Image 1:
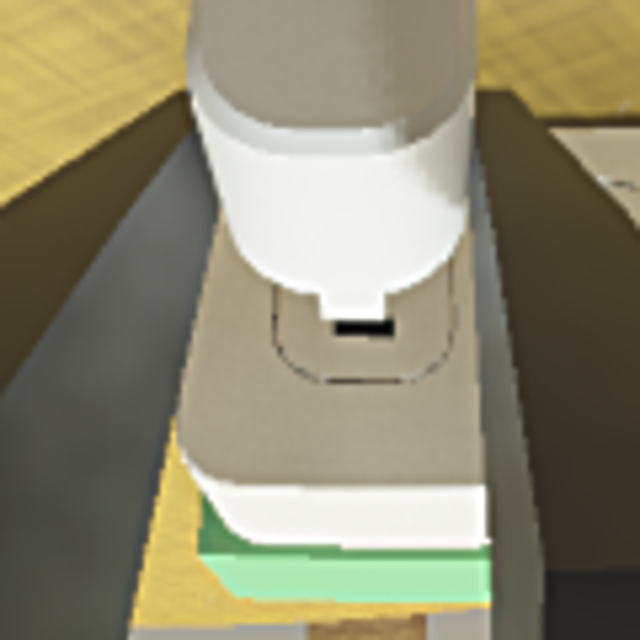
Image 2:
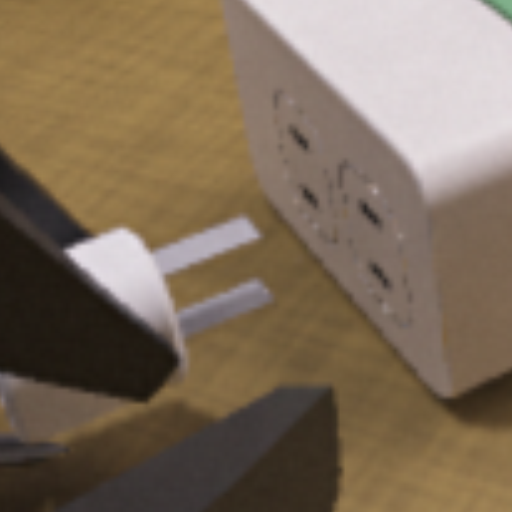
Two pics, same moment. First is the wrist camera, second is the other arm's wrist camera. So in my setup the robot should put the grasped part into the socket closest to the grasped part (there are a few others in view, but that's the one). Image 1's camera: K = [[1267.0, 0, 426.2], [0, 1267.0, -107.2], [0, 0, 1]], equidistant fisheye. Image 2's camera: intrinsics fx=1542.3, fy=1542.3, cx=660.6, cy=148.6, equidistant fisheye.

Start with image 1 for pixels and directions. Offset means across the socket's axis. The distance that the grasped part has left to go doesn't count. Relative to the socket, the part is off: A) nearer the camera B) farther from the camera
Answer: A
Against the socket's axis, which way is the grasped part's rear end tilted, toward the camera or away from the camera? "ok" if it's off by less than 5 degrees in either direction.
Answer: ok
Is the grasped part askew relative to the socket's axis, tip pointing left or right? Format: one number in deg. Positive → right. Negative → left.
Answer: 0
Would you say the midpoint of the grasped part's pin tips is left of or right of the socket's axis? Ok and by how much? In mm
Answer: left, 0.7 mm
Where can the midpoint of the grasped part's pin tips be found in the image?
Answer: (355, 257)
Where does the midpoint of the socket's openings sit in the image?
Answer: (364, 279)
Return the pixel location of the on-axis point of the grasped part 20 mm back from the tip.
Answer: (346, 170)
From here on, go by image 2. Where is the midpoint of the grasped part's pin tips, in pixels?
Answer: (261, 261)
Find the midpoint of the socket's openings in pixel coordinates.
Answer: (375, 245)
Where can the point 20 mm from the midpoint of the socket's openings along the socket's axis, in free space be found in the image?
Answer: (265, 291)
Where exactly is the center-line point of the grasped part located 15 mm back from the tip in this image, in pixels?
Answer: (174, 296)
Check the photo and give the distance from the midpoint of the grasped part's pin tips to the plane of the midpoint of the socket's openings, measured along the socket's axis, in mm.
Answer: 19.7 mm
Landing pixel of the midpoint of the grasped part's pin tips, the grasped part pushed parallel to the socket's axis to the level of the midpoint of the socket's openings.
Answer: (370, 216)
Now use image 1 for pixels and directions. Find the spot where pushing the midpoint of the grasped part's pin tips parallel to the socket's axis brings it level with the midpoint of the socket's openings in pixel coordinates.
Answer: (364, 323)
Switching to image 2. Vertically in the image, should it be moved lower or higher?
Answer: Lower
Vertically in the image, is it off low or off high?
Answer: High
